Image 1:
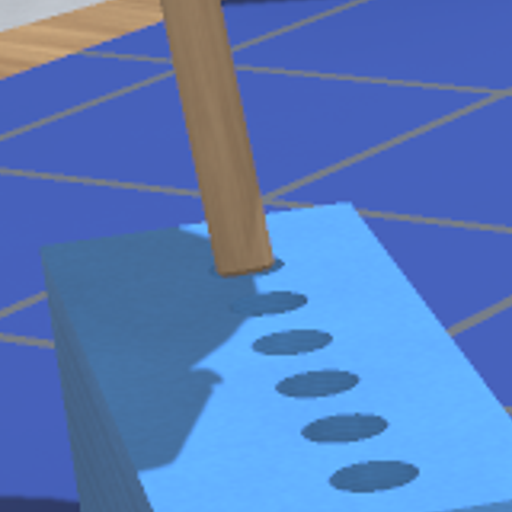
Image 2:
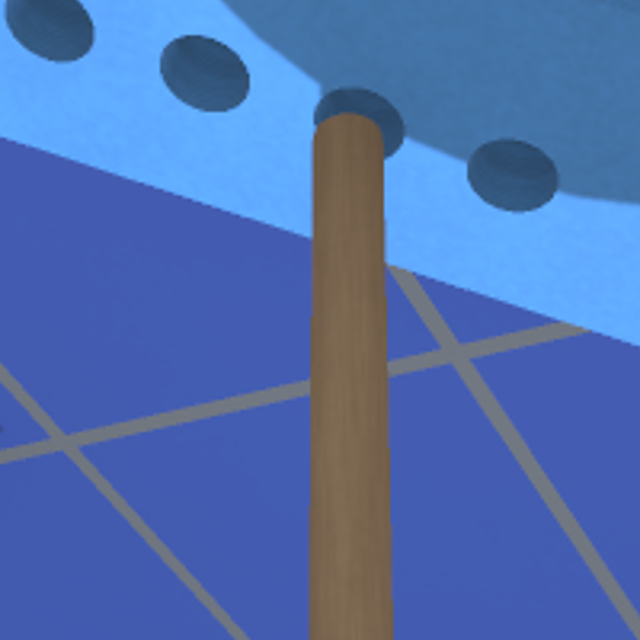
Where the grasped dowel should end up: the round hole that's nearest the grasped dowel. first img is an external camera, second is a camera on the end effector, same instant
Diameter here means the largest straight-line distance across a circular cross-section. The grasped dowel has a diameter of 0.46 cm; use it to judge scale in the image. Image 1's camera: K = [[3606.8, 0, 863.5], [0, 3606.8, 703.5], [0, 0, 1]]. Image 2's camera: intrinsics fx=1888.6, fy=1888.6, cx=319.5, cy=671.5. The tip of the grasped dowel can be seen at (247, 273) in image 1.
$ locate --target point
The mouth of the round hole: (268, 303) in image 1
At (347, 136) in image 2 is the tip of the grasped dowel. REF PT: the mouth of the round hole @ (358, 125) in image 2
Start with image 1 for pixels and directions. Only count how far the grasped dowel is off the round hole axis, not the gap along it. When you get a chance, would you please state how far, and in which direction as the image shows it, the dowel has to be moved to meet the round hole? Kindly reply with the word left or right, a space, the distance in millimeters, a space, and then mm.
right 1.4 mm

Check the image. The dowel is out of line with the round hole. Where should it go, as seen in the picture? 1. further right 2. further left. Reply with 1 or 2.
1

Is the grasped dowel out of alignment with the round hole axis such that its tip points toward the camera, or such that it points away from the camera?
toward

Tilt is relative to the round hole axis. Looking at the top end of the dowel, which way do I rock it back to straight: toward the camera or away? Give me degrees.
Toward the camera, 13°
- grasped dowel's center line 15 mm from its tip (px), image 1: (207, 85)
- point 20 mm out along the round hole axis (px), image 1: (236, 58)
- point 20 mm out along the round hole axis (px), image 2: (284, 340)
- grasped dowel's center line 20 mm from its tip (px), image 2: (349, 365)
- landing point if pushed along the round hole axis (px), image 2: (358, 108)
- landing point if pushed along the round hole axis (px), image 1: (251, 307)

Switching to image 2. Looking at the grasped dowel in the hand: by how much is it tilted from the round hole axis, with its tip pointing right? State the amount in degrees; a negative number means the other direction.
-13

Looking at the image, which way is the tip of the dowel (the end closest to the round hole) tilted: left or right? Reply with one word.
left
